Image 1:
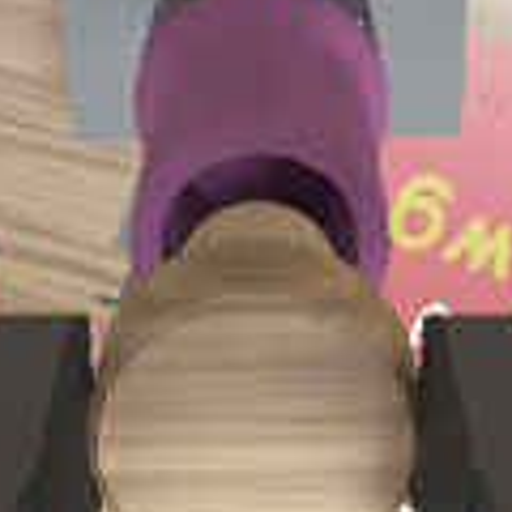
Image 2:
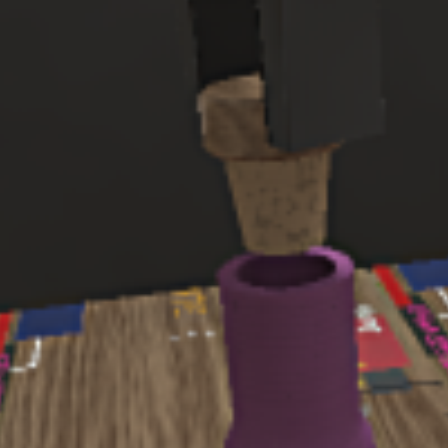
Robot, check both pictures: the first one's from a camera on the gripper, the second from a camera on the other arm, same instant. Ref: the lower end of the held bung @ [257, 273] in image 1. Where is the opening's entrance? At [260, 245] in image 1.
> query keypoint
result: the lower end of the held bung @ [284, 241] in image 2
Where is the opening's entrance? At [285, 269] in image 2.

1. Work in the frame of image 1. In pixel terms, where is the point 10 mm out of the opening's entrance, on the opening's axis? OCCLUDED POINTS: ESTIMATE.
[259, 289]
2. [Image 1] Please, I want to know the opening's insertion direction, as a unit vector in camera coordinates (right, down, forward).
[0.01, -0.57, 0.82]
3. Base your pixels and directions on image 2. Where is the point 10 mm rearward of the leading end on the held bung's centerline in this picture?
[280, 194]
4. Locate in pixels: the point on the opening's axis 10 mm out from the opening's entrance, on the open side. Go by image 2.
[281, 223]
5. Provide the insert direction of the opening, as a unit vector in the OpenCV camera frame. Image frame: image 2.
[0.10, 0.92, 0.38]
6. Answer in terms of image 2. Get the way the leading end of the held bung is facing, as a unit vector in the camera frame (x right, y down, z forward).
[0.10, 0.92, 0.38]
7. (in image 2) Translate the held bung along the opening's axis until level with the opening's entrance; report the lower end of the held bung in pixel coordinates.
[286, 269]
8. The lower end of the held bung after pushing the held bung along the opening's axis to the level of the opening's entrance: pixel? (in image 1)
[258, 247]
